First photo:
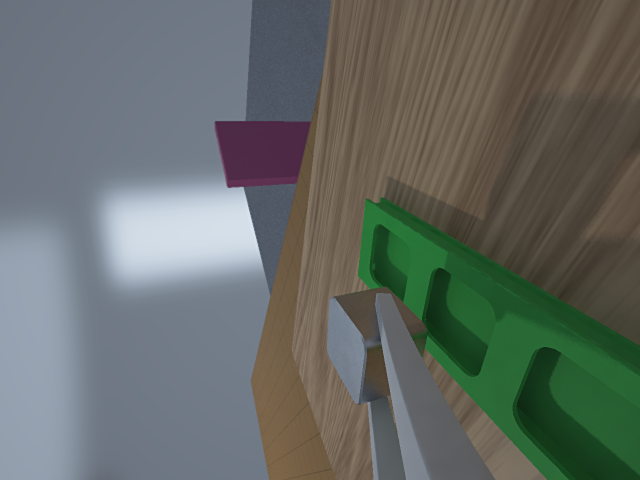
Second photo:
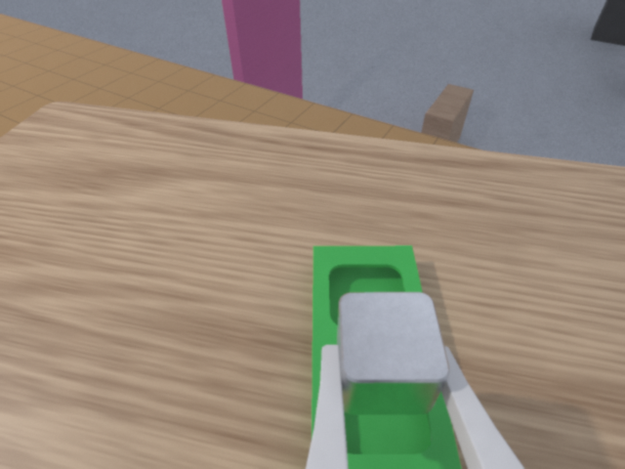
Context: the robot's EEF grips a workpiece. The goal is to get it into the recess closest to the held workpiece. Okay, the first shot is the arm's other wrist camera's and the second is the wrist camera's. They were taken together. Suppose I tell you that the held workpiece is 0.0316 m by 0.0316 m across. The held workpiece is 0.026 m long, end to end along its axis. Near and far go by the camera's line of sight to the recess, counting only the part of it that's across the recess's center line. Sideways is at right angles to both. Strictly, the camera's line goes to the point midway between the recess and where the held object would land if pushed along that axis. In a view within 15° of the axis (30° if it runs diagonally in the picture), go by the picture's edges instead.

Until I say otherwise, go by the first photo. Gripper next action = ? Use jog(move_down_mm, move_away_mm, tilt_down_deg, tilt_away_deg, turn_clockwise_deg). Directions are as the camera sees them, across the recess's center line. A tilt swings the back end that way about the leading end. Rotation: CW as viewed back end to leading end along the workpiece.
jog(-0.3, -2.0, 0, 0, 0)
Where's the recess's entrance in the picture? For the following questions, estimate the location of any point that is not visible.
(453, 320)
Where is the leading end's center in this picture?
(399, 334)
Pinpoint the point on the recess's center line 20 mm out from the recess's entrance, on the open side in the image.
(415, 329)
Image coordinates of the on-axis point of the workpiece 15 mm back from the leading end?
(367, 342)
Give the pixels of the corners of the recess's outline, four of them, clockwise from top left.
(433, 261), (500, 309), (476, 385), (419, 327)
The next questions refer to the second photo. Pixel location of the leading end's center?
(382, 369)
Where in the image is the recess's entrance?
(379, 402)
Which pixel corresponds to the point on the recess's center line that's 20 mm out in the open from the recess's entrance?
(384, 381)
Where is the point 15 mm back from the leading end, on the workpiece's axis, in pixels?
(387, 349)
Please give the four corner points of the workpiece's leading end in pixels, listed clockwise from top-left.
(338, 332), (417, 332), (433, 413), (341, 413)
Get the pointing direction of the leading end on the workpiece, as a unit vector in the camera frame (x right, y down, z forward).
[0.01, 0.69, 0.72]
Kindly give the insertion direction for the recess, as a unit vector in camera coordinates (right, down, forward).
[0.00, 0.69, 0.72]
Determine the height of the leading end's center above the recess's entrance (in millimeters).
26.6
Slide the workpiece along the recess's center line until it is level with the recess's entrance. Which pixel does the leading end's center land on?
(374, 399)
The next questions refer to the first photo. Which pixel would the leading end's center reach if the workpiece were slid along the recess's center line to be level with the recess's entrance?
(450, 321)
